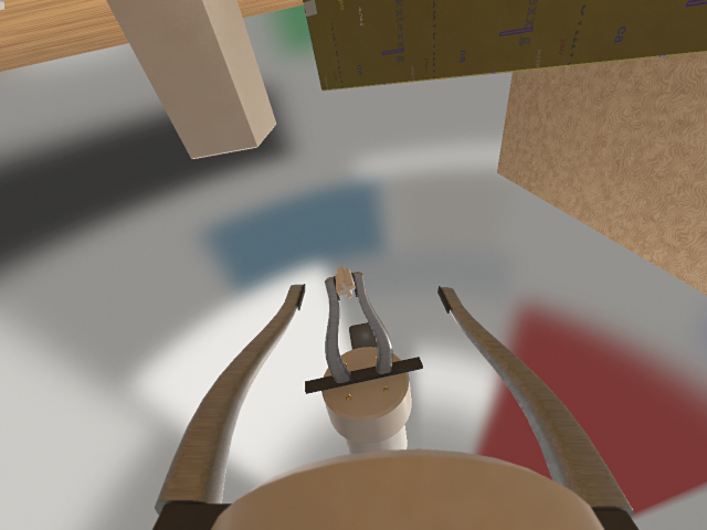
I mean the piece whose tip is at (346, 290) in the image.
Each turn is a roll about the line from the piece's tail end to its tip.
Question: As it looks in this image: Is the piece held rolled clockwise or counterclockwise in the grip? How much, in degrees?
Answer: Counterclockwise, 18°
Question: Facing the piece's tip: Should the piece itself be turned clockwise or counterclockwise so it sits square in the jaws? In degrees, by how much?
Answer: Clockwise, 18°
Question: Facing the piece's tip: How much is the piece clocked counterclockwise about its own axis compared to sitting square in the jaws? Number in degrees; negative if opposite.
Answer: 18
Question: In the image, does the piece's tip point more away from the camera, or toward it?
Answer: Toward
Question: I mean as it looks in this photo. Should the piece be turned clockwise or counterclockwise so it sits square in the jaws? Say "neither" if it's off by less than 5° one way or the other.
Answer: Clockwise
